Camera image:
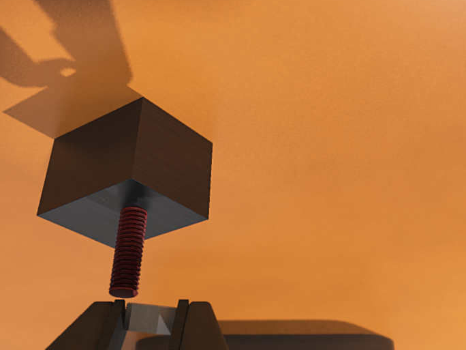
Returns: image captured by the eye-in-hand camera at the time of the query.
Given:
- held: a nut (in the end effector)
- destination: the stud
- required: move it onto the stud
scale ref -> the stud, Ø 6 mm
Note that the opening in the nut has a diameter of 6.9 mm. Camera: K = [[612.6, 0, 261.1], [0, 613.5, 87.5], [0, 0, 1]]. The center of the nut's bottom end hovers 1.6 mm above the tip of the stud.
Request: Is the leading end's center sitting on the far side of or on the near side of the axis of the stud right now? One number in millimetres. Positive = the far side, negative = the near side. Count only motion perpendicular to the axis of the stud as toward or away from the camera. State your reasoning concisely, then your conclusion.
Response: Leading end at (153, 304), stud at (123, 294)
Gap along the axis ≈ 1.6 mm
Pushed straight on, it lands at (154, 296)
Its miss has a component of 0.6 px to the far side
Scale that way ≈ 1.61 px/mm
Offset = 0.6 / 1.61 = 0.4 mm
So: 0.4
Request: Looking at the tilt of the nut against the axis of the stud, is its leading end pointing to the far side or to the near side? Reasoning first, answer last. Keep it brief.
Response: If it were straight, the nut would be seen about 73° from end-on
It's seen about 90° from end-on
Its rear end leans 90 - 73 = 17° to the far side, so its leading end points to the near side
So: near side
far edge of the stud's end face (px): (122, 298)
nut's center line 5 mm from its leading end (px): (149, 331)
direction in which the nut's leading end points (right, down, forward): [0.10, -0.93, 0.35]
